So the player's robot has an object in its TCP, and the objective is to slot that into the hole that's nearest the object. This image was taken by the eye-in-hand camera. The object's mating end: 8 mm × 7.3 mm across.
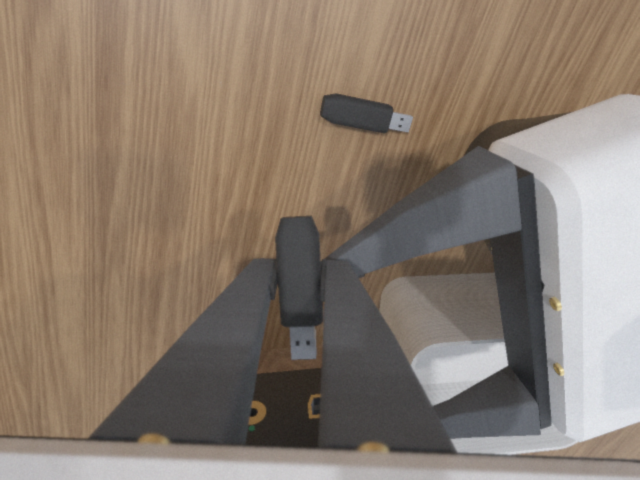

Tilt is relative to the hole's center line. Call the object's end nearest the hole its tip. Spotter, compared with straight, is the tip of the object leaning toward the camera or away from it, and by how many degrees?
Toward the camera, 21°
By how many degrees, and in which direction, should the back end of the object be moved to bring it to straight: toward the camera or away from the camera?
21°, toward the camera
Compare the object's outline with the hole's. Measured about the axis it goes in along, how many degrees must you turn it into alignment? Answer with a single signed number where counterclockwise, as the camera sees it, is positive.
+9 degrees
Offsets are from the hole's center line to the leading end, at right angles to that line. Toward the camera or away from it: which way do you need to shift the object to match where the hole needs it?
Toward
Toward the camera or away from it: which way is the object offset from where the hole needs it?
Away
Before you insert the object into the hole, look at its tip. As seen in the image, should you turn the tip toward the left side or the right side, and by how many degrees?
The left side, 3 degrees
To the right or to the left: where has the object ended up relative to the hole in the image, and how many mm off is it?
To the left, 6.1 mm
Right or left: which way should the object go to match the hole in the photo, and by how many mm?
Right, 6.1 mm
